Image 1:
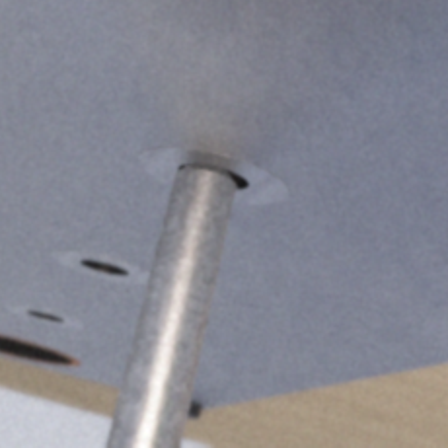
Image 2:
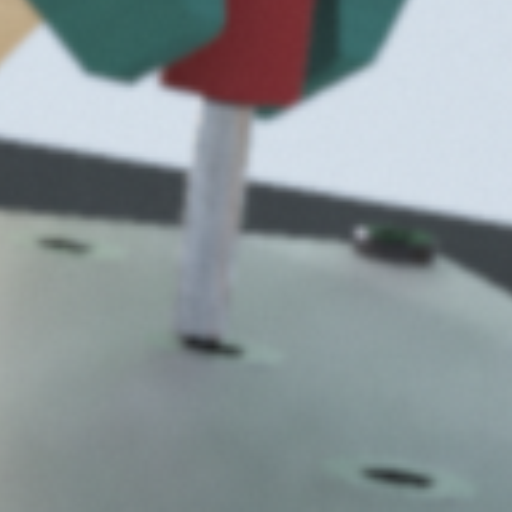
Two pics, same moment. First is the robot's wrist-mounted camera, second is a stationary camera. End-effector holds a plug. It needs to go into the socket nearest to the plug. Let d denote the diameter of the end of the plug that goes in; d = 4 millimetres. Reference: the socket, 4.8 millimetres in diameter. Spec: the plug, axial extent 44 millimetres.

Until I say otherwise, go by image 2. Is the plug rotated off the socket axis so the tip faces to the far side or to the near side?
near side

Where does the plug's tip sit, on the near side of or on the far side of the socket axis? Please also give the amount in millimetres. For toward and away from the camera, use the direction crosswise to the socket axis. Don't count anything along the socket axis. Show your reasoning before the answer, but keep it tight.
Image 2: tip at (197, 340), socket at (212, 348)
Image 1: tip at (208, 171), socket at (213, 176)
Let g be the gap along the axis, d the offset away from image 2's camera, and s the offset to the right in image 2
s ≈ -1.2 mm
In image 2 it looks 0.4 mm out along the axis: 0.98 g + 0.18 d = 0.4
In image 1 it looks -0.4 mm across the axis (right is positive): 0.52 d + 0.86 s = -0.4
Solving: g = 0.2 mm, d = 1.2 mm
Answer: far side, 1.2 mm
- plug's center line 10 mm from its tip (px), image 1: (166, 348)
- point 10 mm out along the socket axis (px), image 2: (230, 212)
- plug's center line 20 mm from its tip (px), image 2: (231, 67)
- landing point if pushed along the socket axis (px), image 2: (196, 343)
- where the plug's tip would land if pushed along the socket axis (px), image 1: (208, 168)
